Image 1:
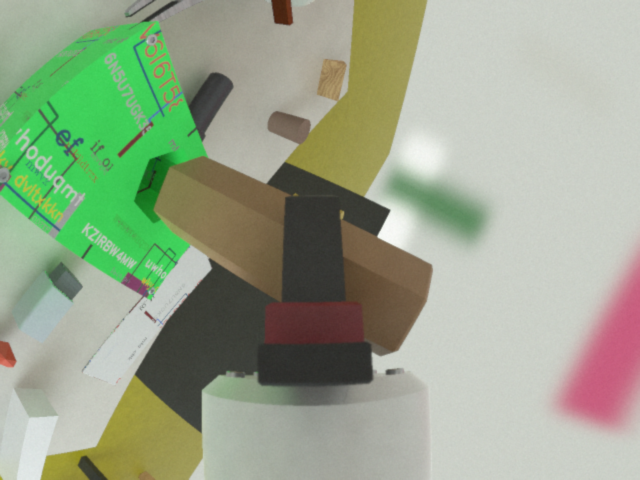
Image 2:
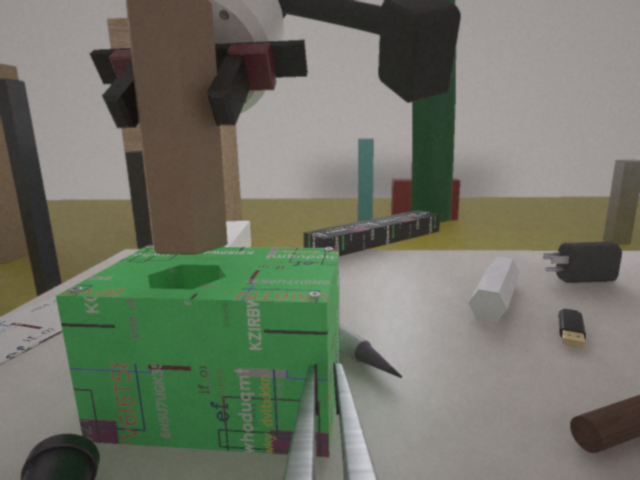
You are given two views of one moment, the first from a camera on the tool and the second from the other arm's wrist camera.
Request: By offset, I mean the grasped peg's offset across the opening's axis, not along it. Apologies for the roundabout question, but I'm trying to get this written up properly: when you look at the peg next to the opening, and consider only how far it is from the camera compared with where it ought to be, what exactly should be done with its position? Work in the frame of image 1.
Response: Move it farther from the camera
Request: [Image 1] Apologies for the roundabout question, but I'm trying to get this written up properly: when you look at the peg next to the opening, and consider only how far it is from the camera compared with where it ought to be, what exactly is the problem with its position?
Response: It's too close to the camera
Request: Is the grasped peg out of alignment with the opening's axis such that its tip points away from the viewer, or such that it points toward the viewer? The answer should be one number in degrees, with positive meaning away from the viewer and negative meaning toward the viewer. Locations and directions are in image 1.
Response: 1
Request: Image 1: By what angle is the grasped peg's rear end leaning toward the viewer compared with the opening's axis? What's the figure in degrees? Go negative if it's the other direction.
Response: 1
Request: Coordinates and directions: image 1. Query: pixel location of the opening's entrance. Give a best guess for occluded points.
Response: (167, 186)
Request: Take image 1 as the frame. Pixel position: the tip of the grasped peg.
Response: (184, 193)
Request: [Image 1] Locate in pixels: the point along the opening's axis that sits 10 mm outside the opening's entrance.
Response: (179, 193)
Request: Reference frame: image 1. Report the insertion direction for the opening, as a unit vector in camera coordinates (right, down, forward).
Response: [-0.87, -0.45, 0.22]
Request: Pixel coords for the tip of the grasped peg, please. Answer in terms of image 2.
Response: (190, 245)
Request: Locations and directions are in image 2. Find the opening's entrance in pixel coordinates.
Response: (186, 275)
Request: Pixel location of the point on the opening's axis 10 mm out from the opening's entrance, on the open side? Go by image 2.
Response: (184, 255)
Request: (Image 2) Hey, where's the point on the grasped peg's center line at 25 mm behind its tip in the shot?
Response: (185, 192)
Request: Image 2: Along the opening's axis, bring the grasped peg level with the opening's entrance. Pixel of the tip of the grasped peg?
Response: (193, 276)
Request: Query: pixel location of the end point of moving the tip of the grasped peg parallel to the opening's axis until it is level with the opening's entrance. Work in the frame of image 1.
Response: (164, 181)
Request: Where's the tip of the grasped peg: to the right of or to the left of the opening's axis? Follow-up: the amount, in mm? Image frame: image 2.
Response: right, 2.9 mm
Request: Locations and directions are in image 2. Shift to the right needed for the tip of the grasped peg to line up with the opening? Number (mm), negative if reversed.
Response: -2.9
